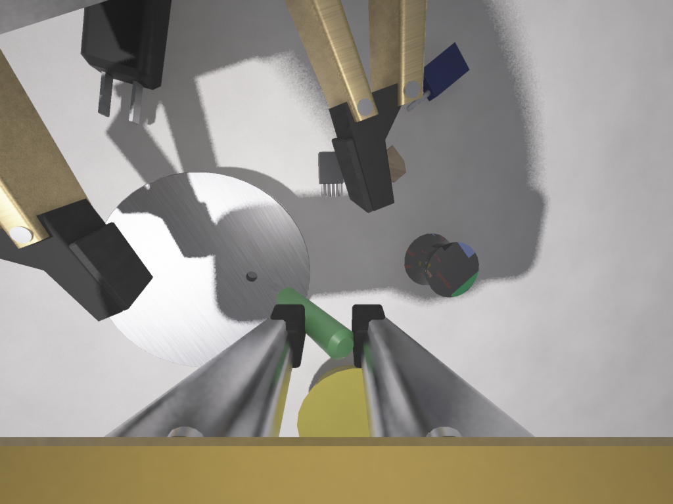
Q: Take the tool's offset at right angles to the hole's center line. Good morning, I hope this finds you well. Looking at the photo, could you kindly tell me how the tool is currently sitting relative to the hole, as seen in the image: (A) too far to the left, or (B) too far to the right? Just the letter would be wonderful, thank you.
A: B
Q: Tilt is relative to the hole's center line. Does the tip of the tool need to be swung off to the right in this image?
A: Yes.
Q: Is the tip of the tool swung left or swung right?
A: It's swung left.
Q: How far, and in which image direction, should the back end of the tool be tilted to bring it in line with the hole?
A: 21° to the left
